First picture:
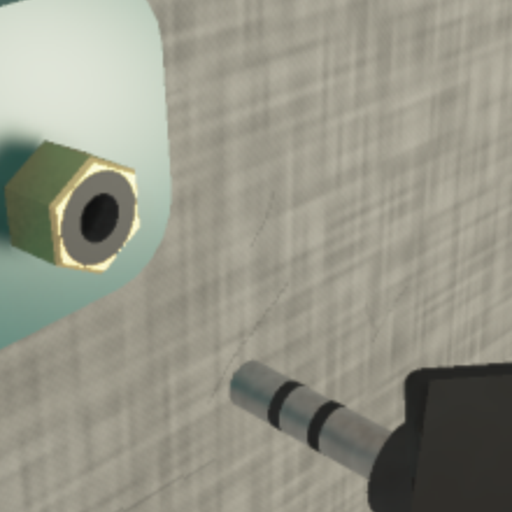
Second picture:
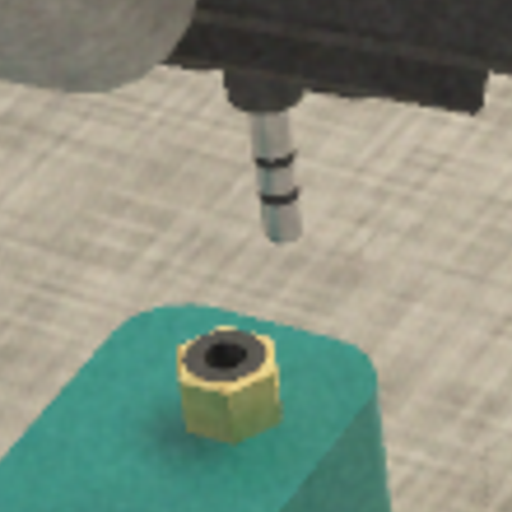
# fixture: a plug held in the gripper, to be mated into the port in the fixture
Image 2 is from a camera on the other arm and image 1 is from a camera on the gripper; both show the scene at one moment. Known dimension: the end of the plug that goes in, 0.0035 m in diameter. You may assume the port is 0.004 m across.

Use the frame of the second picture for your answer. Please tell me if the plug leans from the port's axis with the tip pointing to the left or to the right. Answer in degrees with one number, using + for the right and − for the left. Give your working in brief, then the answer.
Tip at x=284, y=235
10 mm back along its center line: x=271, y=133
If it were straight, that would be at x=270, y=130
The difference has a component of 0.6 px to the right
At about 11.92 px/mm, that's 0.6 / 11.92 = 0.1 mm
Its back end leans asin(0.1 / 10) = 1° that way, so its tip points to the left
So: -1
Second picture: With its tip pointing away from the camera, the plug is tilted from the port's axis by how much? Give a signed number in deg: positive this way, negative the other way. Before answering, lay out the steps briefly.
If it were straight, the plug would be seen about 57° from end-on
It's seen about 54° from end-on
Its back end leans 57 - 54 = 3° nearer to the camera, so its tip points further from the camera
So: 3
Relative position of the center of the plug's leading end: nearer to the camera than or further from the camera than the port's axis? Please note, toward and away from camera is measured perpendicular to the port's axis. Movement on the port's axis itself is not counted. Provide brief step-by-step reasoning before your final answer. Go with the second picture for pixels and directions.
The second picture: tip at x=284, y=235, port at x=224, y=356
The first picture: tip at x=241, y=380, port at x=99, y=218
Let g be the gap along the axis, d the offset away from the second picture's camera, and s the offset to the right in the second picture
s ≈ 6.7 mm
In the second picture it looks 9.1 mm out along the axis: 0.82 g + 0.57 d - 0.01 s = 9.1
In the first picture it looks 7.0 mm across the axis (down is positive): -0.94 d + 0.35 s = 7.0
Solving: g = 14.6 mm, d = -5.0 mm
So: Nearer
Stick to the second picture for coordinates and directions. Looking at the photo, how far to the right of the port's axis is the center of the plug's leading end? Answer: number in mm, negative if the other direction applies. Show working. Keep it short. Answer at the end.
Tip at x=284, y=235, port at x=224, y=356
Gap along the axis ≈ 14.7 mm
Pushed straight in, it lands at x=303, y=380
Its miss has a component of 74.5 px to the right
Scale that way ≈ 11.1 px/mm
Offset = 74.5 / 11.1 = 6.7 mm
So: 6.7
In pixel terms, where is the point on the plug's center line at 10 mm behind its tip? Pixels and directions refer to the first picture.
x=351, y=439
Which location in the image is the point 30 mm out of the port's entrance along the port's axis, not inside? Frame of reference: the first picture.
x=430, y=350
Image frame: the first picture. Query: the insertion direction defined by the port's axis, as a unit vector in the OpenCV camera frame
[-0.71, -0.25, 0.66]
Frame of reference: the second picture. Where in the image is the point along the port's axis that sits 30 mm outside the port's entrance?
x=177, y=48
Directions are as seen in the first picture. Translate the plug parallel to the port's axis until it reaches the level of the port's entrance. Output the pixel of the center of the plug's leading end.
x=103, y=314
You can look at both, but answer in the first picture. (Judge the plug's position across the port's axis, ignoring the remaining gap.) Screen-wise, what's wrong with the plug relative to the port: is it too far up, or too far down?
It's too far down on the screen.
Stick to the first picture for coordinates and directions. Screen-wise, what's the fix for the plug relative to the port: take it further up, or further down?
Take it further up on the screen.
